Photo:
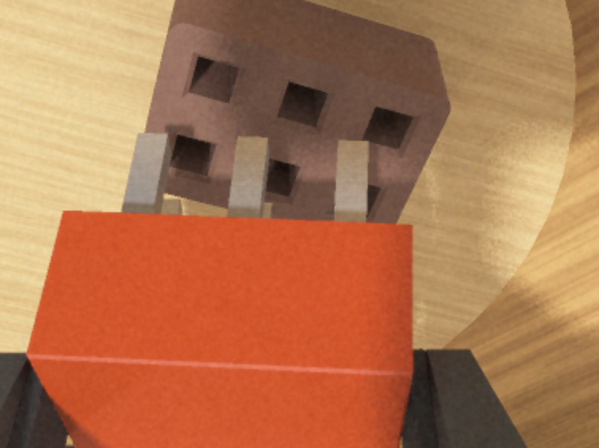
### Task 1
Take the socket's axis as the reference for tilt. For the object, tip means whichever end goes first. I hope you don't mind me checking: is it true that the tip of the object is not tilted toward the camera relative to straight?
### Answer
No
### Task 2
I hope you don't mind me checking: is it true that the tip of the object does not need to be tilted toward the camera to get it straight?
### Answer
Yes
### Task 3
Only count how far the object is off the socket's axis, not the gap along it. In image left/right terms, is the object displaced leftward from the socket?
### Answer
Yes
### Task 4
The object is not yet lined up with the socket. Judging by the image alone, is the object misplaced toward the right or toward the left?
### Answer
Toward the left
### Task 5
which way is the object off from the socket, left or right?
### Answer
left
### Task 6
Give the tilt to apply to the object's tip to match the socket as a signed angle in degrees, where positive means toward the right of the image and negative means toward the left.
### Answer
-4°
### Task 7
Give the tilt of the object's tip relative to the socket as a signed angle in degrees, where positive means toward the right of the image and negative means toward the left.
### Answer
+4°
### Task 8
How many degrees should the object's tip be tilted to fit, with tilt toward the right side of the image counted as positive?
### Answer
-4°
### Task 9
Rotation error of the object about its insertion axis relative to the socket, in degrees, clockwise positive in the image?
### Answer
-18
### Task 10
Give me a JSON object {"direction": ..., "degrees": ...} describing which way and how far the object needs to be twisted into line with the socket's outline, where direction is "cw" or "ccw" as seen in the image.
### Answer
{"direction": "cw", "degrees": 18}
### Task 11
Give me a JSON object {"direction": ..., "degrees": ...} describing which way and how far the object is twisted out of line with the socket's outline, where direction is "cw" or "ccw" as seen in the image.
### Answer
{"direction": "ccw", "degrees": 18}
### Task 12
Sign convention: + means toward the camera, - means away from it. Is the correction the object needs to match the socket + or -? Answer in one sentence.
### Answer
The correction is -.
